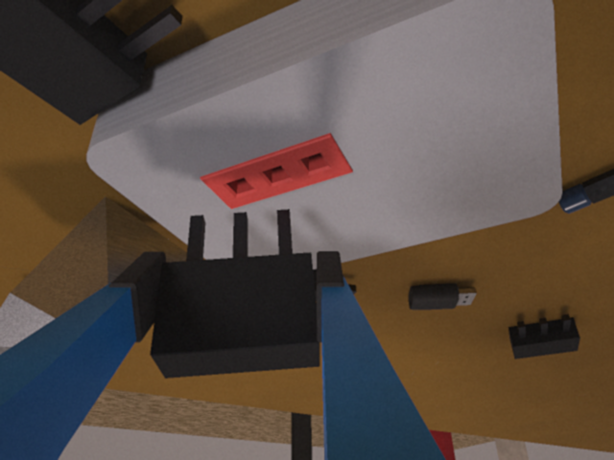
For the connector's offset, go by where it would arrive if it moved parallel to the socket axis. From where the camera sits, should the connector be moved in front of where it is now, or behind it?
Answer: in front

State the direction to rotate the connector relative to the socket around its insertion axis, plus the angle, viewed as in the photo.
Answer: counterclockwise, 24°

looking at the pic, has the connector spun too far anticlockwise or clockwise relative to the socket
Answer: clockwise

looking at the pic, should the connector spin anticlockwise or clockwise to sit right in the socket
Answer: anticlockwise

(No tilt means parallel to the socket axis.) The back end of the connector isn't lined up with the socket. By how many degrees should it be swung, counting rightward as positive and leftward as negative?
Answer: -2°

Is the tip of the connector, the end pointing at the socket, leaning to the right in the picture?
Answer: No

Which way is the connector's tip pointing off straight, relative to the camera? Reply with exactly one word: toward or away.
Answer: away

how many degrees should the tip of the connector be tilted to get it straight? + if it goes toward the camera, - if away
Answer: +6°

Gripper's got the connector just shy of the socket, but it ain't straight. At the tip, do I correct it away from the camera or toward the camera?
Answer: Toward

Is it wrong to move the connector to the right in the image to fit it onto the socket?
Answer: No

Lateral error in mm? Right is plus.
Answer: -9.5 mm

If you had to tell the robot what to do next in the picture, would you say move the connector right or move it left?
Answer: I'd say move it right.
